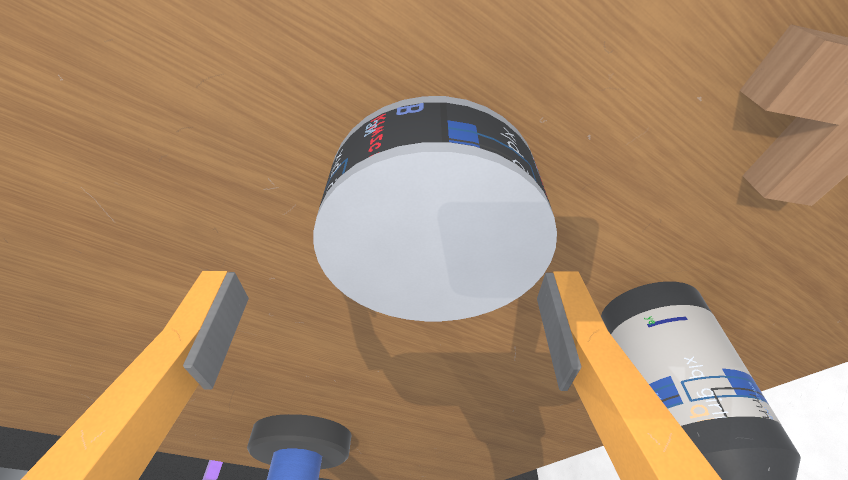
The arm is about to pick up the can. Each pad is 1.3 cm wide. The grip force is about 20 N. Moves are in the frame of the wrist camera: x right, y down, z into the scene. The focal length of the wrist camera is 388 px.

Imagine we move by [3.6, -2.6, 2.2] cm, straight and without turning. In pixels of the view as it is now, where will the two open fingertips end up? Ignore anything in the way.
[371, 204] and [622, 204]

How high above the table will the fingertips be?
2.3 cm

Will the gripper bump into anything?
Yes.
